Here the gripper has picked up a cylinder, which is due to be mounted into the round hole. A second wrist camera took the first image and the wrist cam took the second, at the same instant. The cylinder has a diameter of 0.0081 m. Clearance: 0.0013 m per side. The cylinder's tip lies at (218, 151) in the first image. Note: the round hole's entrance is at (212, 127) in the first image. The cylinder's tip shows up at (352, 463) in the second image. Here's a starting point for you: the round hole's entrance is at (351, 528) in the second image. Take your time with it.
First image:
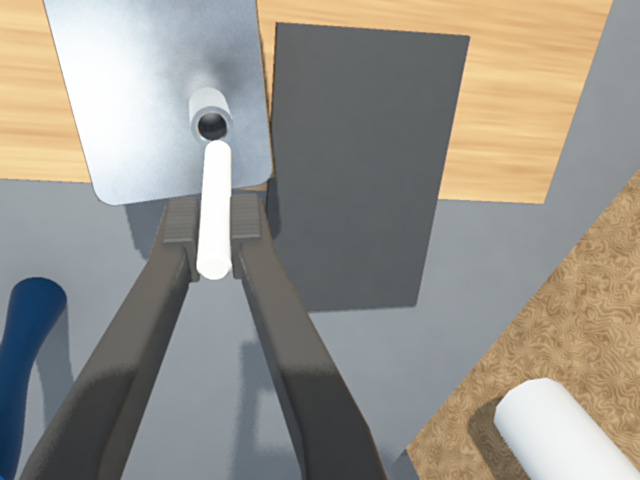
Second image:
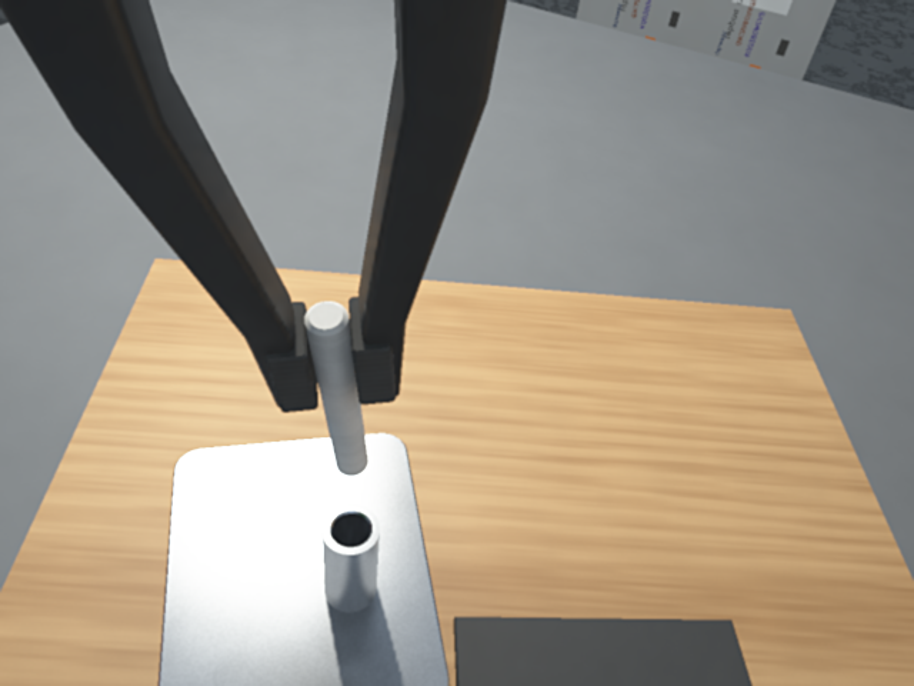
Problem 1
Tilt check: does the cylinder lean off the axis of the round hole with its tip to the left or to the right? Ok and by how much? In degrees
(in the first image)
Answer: Right, 7°

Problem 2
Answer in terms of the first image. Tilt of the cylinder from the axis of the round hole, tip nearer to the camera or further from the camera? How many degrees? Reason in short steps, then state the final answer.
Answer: Tip at (218, 151)
50 mm back along its center line: (214, 246)
If it were straight, that would be at (232, 215)
The difference has a component of 27.5 px further from the camera
At about 3.66 px/mm, that's 27.5 / 3.66 = 7.5 mm
Its rear end leans asin(7.5 / 50) = 9° that way, so its tip points nearer to the camera
Answer: Nearer, 9°

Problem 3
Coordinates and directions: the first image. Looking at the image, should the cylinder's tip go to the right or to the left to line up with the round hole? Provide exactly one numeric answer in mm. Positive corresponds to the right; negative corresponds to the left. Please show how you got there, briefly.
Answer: Tip at (218, 151), round hole at (212, 127)
Gap along the axis ≈ 28.8 mm
Pushed straight in, it lands at (212, 126)
Its miss has a component of 0.5 px to the right
Scale that way ≈ 2.75 px/mm
Offset = 0.5 / 2.75 = 0.2 mm
Answer: -0.2
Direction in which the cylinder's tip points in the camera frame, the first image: [-0.12, -0.59, 0.80]
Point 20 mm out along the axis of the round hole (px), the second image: (351, 484)
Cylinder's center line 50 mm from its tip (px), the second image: (331, 343)
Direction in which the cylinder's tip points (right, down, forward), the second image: [-0.01, 0.59, 0.81]
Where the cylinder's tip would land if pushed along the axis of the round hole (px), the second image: (351, 528)
